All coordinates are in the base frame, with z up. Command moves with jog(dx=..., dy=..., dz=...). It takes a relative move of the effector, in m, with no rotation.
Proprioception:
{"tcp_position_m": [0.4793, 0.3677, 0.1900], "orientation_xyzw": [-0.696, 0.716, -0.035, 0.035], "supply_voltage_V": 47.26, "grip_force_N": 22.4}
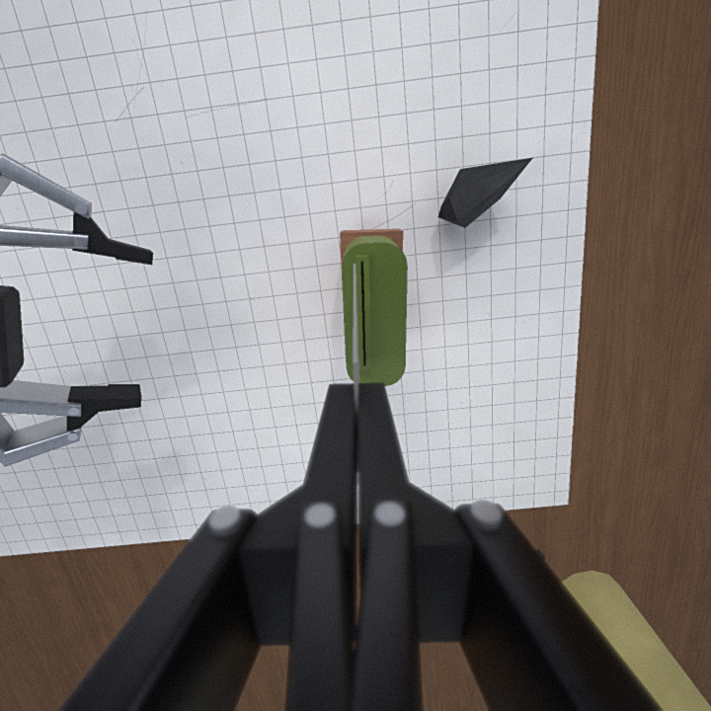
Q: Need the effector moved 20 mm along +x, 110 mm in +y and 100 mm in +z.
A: jog(dx=0.0200, dy=0.1100, dz=0.1000)
